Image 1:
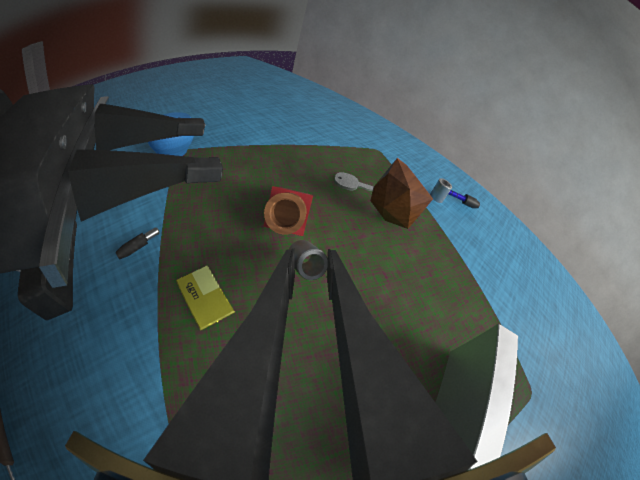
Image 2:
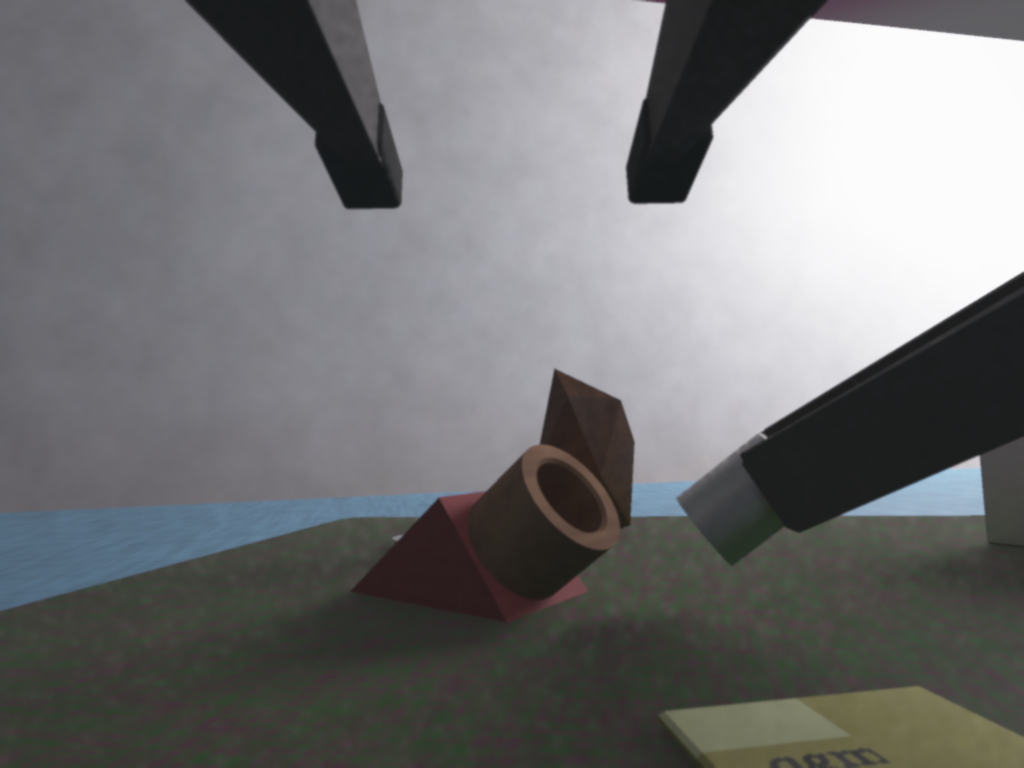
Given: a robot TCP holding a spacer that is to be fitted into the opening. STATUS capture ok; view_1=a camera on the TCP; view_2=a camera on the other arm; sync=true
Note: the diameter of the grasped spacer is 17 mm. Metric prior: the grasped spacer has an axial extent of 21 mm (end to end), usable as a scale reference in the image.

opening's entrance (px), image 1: [284, 213]
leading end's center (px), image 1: [301, 254]
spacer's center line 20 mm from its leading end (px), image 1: [312, 264]
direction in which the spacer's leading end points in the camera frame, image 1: [-0.35, -0.22, 0.91]
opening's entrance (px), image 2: [572, 494]
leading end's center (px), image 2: [703, 531]
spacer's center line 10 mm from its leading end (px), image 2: [743, 500]
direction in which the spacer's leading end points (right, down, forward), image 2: [-0.75, 0.65, 0.15]
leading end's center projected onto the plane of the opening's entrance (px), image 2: [662, 562]
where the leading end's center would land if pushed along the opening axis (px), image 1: [302, 249]
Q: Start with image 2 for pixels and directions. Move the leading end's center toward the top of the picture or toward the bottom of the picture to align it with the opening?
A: up
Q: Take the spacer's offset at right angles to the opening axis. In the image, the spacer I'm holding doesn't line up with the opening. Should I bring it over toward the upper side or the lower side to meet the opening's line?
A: upper
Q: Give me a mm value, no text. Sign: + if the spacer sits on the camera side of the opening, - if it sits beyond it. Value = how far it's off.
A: -11.3
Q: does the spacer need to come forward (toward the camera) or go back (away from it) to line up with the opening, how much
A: forward, 11.3 mm
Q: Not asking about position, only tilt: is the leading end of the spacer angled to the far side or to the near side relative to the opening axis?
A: near side
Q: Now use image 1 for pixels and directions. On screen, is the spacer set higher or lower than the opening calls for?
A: lower
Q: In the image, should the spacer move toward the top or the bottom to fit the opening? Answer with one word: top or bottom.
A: top
